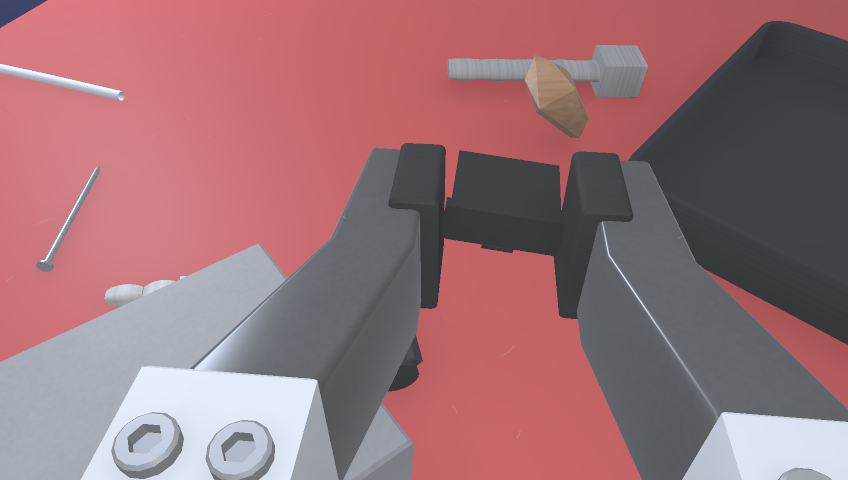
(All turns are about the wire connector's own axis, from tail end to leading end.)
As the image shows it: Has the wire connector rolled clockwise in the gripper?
Yes
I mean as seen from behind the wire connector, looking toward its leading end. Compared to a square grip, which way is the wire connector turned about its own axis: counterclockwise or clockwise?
Clockwise
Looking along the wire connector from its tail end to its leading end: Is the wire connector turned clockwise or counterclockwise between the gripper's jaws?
Clockwise
